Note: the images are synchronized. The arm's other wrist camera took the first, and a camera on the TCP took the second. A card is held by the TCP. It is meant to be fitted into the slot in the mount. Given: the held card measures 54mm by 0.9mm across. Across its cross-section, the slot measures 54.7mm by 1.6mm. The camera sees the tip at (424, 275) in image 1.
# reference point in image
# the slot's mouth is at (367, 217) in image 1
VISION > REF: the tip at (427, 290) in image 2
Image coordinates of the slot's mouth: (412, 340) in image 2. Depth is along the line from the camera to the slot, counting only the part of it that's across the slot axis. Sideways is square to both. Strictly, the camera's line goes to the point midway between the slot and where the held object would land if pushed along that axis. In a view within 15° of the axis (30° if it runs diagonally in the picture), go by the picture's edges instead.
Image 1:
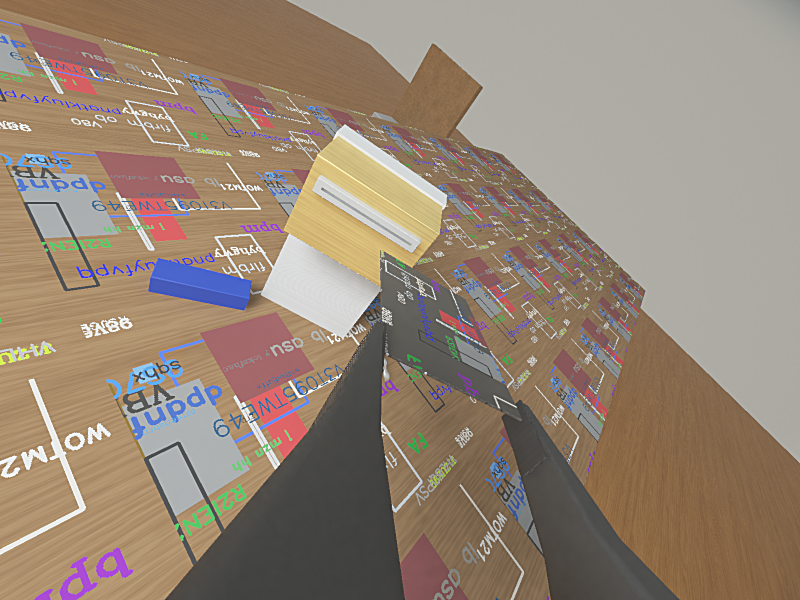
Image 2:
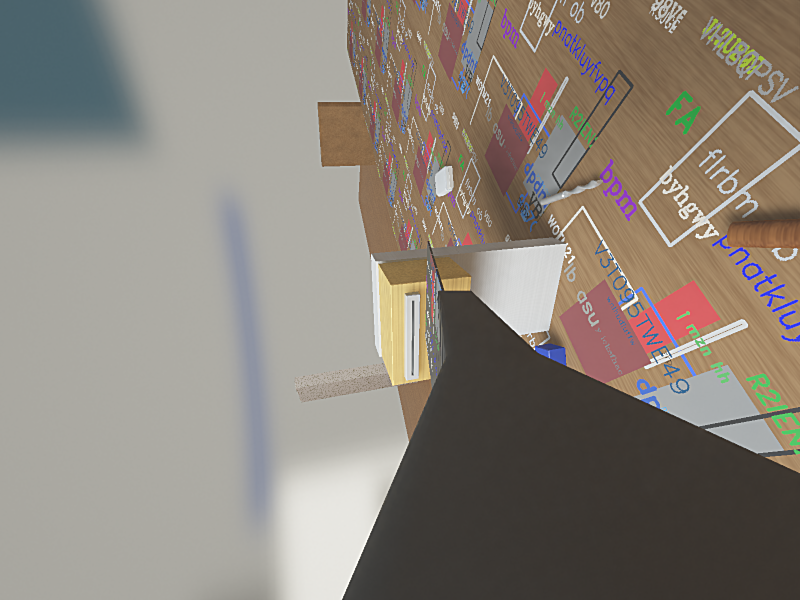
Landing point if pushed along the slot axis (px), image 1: (426, 260)
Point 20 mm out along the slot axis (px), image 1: (359, 235)
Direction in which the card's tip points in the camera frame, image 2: [0.01, -0.38, 0.92]
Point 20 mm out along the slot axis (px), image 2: (422, 358)

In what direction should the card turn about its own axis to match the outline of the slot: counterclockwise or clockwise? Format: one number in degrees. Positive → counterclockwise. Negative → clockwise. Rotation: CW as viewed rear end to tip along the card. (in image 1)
0

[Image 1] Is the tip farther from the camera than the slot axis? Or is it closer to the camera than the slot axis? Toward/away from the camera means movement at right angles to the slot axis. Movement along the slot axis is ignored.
Farther
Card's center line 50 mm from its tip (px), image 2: (435, 335)
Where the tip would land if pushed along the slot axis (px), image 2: (418, 280)
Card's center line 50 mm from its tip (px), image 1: (439, 326)

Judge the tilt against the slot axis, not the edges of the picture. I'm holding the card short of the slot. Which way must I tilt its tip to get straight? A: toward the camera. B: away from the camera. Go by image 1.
A

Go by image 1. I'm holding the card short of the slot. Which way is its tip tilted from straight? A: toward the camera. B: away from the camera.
B
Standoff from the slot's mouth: 15.2 mm

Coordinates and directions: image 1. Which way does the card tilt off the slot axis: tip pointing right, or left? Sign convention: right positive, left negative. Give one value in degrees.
-8

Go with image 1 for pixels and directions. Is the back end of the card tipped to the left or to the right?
right
